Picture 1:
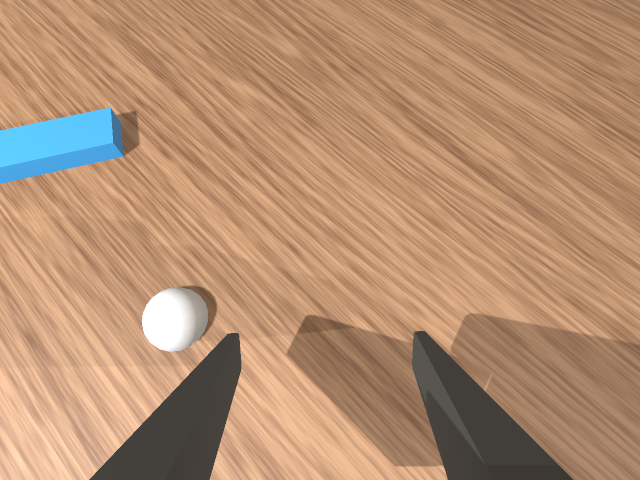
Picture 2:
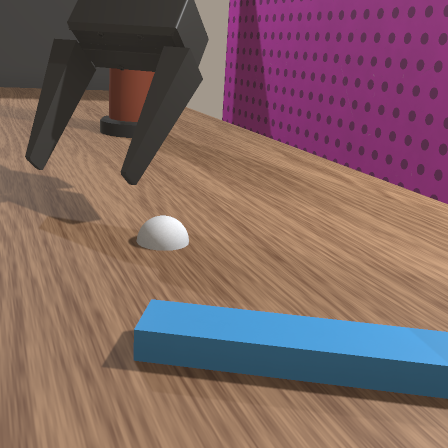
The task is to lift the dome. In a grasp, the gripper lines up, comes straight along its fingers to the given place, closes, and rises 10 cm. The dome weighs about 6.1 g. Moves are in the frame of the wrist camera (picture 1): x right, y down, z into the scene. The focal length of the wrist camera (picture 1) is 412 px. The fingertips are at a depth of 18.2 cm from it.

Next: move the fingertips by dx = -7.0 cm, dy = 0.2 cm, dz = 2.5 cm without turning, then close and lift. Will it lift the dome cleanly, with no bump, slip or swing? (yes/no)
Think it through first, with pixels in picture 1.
Open fingertips: (110, 341) and (261, 339)
Their height above the table: 0.8 cm
Way in: clear.
The fingers overlap it by 0.2 cm from their tips.
They only catch its edge, so the first finger pushes it aside.
Answer: no
